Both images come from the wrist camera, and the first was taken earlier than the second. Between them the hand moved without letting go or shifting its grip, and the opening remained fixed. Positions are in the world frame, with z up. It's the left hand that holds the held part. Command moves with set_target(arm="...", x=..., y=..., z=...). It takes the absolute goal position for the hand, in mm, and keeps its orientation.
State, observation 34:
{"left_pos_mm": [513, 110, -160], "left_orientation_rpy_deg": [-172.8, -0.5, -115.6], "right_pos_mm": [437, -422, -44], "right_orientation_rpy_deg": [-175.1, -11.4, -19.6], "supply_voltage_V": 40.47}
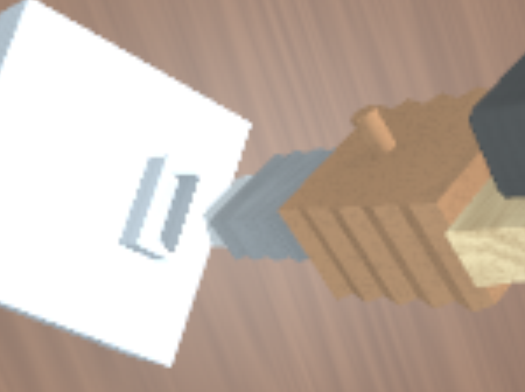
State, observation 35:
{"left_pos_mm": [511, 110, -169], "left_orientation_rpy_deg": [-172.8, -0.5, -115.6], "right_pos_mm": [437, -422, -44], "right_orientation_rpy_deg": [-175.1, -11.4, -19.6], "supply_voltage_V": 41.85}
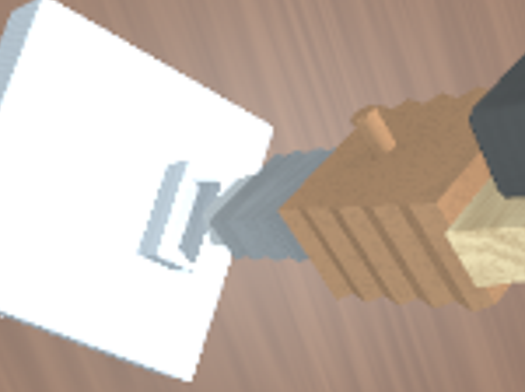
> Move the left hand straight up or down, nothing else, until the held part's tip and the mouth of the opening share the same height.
set_target(arm="left", x=511, y=110, z=-179)
